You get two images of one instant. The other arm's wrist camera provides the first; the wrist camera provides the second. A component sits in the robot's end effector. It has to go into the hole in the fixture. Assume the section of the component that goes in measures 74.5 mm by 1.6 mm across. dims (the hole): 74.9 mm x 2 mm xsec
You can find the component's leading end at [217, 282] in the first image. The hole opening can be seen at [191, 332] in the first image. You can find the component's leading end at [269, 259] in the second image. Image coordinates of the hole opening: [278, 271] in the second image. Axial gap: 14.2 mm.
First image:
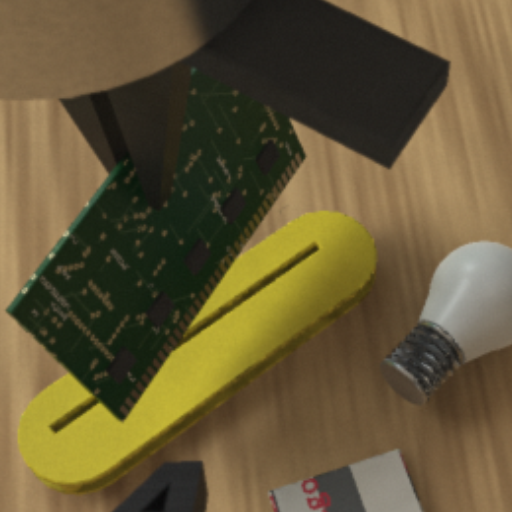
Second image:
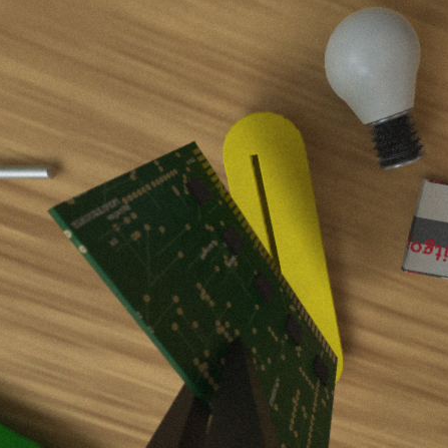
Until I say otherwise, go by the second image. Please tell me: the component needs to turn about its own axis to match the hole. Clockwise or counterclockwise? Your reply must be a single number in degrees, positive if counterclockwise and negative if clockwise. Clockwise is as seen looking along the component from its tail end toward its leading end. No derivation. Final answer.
-20
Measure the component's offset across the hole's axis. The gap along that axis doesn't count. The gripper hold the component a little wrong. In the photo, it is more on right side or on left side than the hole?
Left side
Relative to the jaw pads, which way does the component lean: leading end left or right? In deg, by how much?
16 deg right
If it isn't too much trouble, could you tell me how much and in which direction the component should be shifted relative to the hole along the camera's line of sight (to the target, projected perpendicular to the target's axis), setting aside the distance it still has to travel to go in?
8.4 mm away from the camera
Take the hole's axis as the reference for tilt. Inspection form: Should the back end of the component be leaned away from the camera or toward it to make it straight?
The back end should be leaned 13° toward the camera.
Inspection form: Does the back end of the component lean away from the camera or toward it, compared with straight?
The back end leans 13° away from the camera.
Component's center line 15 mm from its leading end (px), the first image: [191, 244]
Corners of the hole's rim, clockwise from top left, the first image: [54, 423], [312, 244], [317, 250], [60, 429]
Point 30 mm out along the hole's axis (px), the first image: [174, 268]
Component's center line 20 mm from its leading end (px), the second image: [248, 302]
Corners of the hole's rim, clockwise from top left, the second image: [251, 159], [258, 158], [302, 371], [296, 372]
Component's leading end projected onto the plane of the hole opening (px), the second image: [272, 244]
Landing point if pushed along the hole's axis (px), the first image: [223, 311]
